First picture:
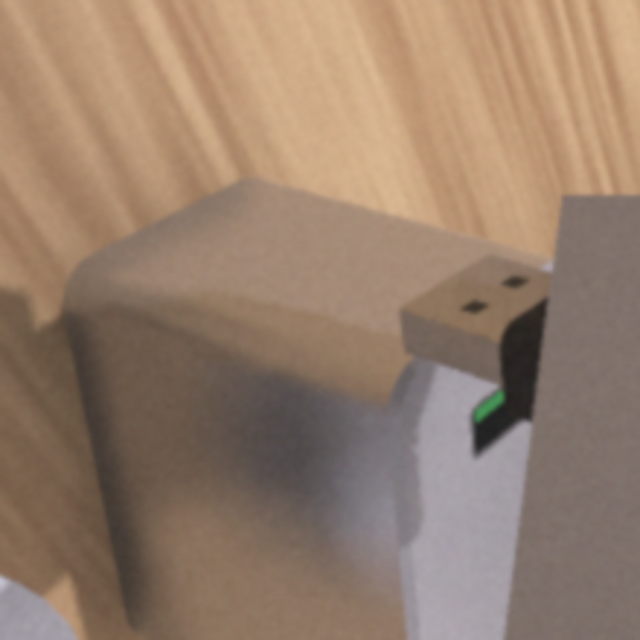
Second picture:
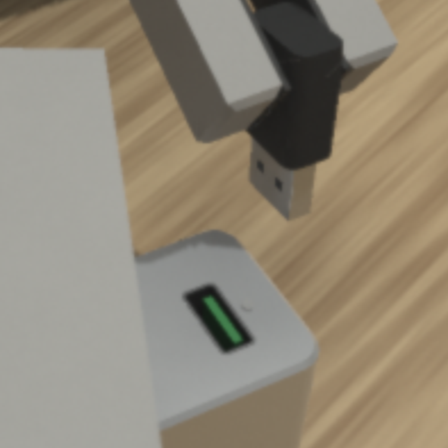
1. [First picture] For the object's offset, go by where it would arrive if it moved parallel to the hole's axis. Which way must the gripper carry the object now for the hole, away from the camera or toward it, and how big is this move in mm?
Away from the camera, 23.6 mm.
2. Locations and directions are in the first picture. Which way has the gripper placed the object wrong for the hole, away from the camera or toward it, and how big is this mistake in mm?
Toward the camera, 23.6 mm.
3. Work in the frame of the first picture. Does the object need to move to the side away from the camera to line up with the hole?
Yes
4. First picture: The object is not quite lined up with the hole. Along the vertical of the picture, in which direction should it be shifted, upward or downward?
Downward
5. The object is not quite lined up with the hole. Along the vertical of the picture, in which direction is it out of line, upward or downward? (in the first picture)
Upward
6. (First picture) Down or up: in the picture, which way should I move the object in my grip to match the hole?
down
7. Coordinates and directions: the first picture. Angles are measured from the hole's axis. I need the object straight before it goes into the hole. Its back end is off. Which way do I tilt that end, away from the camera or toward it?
Away from the camera.
